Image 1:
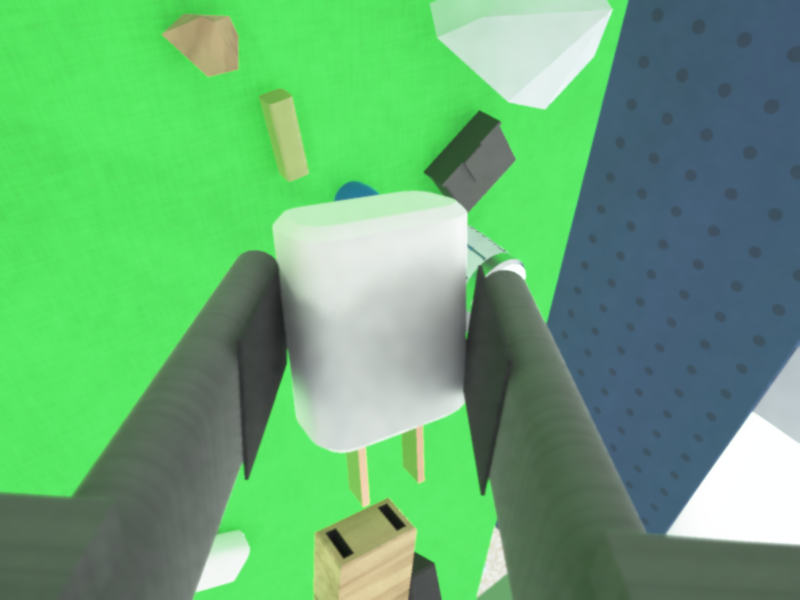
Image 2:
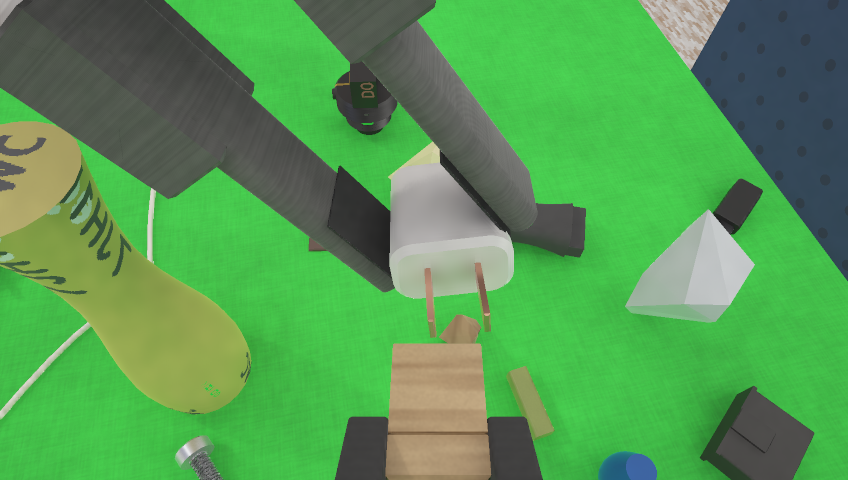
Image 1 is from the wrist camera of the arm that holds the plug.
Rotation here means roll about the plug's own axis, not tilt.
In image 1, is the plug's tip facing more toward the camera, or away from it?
away
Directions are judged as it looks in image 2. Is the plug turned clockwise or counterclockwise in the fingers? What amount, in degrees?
clockwise, 29.9°
